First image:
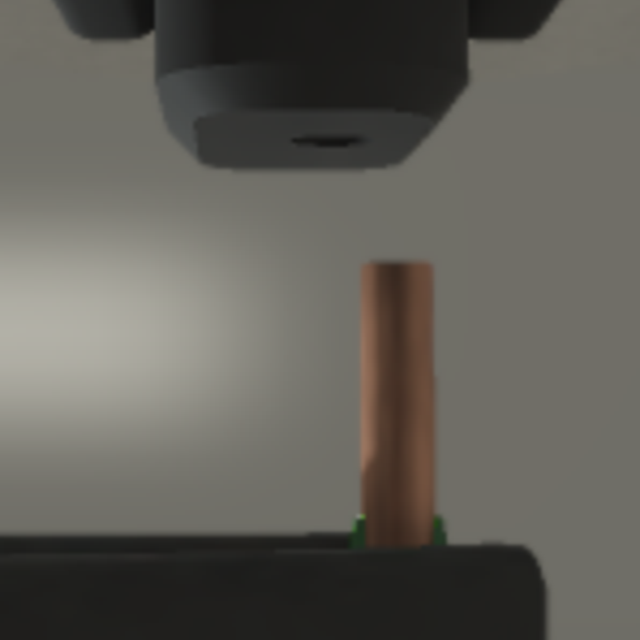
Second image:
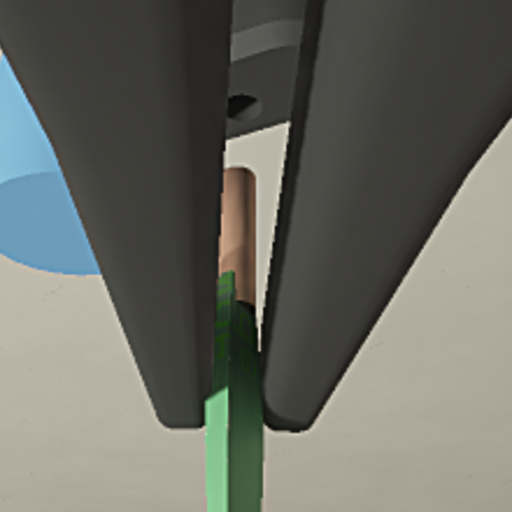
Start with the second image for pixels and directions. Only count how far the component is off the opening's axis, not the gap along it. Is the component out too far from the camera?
Yes

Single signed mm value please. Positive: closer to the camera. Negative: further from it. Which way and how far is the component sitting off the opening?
-3.9

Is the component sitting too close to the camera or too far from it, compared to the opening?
Too far
